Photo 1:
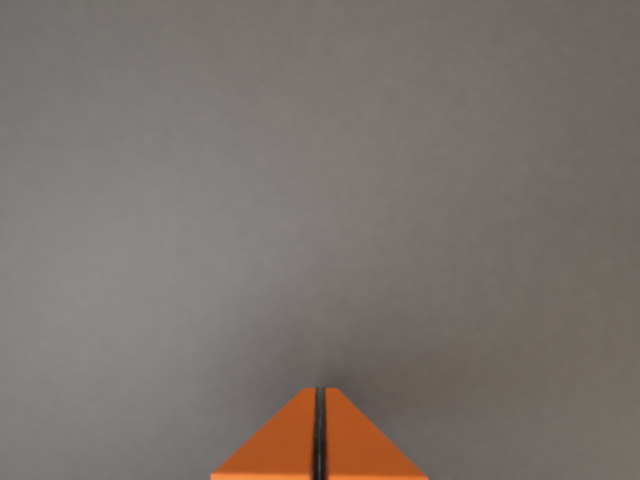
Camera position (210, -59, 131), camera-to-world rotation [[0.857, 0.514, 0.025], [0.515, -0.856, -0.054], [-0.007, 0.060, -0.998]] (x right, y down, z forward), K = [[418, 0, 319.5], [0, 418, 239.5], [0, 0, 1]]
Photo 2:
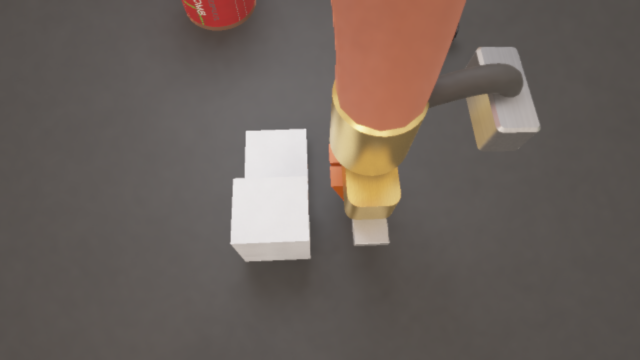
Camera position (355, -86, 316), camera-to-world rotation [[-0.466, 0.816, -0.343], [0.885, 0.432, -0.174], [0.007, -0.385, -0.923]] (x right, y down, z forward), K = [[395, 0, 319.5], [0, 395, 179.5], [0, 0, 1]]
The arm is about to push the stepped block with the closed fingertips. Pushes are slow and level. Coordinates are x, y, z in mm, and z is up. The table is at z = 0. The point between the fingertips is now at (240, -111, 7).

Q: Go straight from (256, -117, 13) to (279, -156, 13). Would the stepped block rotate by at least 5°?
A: No
